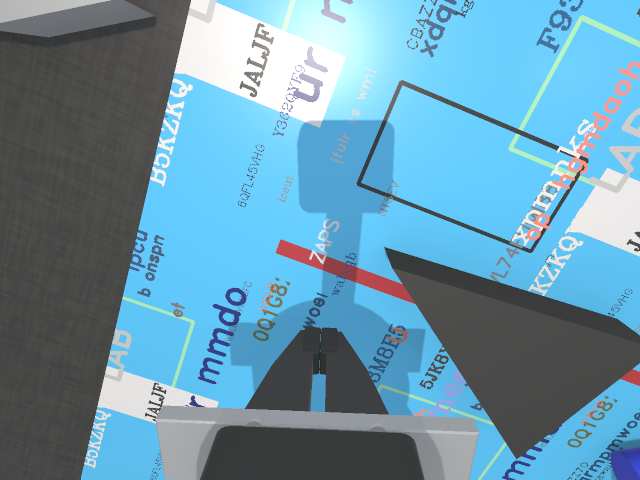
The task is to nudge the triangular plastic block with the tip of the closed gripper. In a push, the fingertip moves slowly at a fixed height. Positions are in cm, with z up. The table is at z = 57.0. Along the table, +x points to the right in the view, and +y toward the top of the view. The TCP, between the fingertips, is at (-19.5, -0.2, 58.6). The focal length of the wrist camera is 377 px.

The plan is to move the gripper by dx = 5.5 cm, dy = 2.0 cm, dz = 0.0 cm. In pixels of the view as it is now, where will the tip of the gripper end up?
(453, 298)

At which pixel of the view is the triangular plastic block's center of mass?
(511, 348)

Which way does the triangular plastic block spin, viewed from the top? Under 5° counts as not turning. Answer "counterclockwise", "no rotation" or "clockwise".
clockwise

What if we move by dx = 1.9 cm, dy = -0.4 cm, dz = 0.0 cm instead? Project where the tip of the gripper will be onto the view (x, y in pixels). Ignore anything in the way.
(364, 347)
